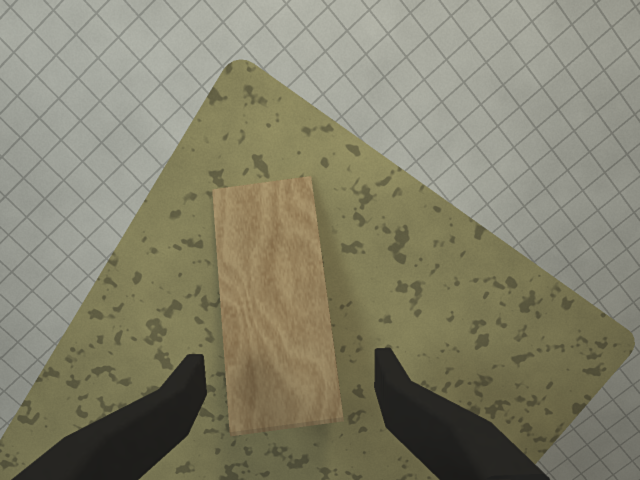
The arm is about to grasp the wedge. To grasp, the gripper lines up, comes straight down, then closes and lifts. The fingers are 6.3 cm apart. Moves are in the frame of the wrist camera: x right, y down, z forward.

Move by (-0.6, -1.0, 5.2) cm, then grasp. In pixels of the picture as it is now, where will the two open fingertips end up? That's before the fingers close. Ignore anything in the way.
(223, 321) and (348, 317)

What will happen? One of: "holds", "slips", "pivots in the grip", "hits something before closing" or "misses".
holds

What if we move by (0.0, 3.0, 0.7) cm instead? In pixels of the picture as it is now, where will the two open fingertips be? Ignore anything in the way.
(210, 445) and (371, 439)

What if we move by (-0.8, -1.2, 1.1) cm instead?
(193, 336) and (350, 331)

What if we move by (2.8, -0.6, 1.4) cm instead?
(285, 348) and (438, 343)
